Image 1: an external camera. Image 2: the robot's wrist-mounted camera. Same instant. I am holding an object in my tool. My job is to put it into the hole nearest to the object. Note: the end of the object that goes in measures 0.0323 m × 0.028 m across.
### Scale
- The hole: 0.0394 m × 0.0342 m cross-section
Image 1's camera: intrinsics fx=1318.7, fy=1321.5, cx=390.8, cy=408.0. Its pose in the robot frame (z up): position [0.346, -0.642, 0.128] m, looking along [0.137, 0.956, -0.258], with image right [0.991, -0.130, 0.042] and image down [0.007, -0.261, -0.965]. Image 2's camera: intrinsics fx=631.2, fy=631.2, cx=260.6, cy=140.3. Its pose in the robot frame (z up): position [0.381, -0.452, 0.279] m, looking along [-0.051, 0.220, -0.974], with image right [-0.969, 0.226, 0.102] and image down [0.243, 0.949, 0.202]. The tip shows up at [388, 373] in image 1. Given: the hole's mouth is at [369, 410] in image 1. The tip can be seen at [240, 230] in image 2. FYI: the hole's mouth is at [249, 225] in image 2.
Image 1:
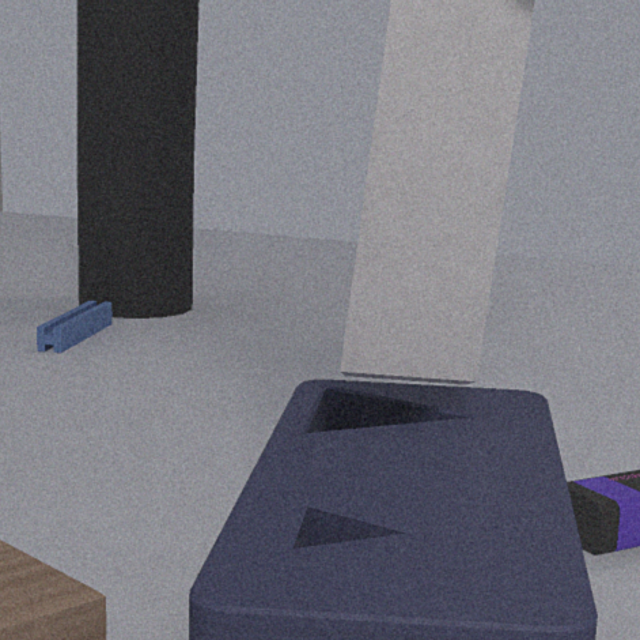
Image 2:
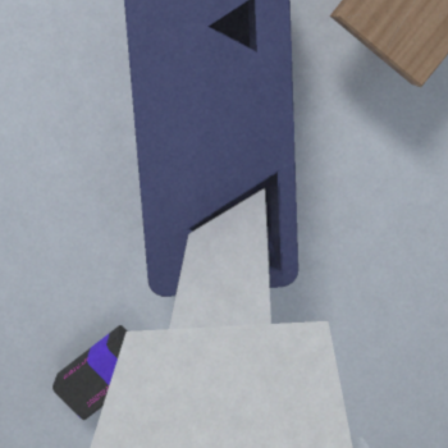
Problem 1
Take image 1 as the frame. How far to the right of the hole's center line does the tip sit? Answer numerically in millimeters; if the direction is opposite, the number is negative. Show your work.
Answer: Tip at [388, 373], hole at [369, 410]
Gap along the axis ≈ 8.6 mm
Pushed straight in, it lands at [386, 413]
Its miss has a component of 17.4 px right
Scale that way ≈ 4.68 px/mm
Offset = 17.4 / 4.68 = 3.7 mm
Final answer: +3.7
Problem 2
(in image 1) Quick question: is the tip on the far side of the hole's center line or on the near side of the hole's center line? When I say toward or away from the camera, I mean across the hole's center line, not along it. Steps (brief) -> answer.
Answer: Image 1: tip at [388, 373], hole at [369, 410]
Image 2: tip at [240, 230], hole at [249, 225]
Let g be the gap along the axis, d the offset away from image 1's camera, and s the offset to the right in image 1
s ≈ 3.7 mm
In image 1 it looks 7.9 mm out along the axis: 0.97 g + 0.26 d = 7.9
In image 2 it looks 0.8 mm out along the axis: 0.34 g + 0.93 d - 0.13 s = 0.8
Solving: g = 8.6 mm, d = -1.8 mm
Final answer: near side
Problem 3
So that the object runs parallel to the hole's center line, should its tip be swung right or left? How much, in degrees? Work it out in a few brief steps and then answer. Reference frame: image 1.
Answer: Tip at [388, 373]
50 mm back along its center line: [422, 134]
If it were straight, that would be at [398, 132]
The difference has a component of 24.5 px right
At about 4.91 px/mm, that's 24.5 / 4.91 = 5.0 mm
Its tail end leans asin(5.0 / 50) = 6° that way, so its tip points left
Final answer: right, 6°
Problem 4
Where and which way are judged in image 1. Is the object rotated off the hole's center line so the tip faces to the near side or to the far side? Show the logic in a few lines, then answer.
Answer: If it were straight, the object would be seen about 77° from end-on
It's seen about 83° from end-on
Its tail end leans 83 - 77 = 6° to the far side, so its tip points to the near side
Final answer: near side
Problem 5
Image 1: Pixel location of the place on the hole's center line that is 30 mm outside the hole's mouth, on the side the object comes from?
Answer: [374, 271]
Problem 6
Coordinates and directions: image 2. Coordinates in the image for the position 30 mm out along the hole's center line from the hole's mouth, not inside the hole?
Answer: [257, 255]
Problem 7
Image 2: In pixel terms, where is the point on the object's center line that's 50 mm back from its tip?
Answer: [237, 309]
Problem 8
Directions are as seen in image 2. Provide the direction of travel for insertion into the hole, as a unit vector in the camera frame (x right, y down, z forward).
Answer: [-0.10, -0.20, 0.97]
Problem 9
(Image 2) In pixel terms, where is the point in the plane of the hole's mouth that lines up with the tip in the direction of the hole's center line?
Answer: [239, 222]
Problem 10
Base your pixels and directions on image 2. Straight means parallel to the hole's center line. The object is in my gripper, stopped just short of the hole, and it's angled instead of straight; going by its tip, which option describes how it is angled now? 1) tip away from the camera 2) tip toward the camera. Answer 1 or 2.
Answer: 2
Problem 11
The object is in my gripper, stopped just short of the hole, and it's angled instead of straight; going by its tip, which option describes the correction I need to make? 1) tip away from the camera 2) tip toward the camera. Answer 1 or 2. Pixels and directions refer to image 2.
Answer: 1
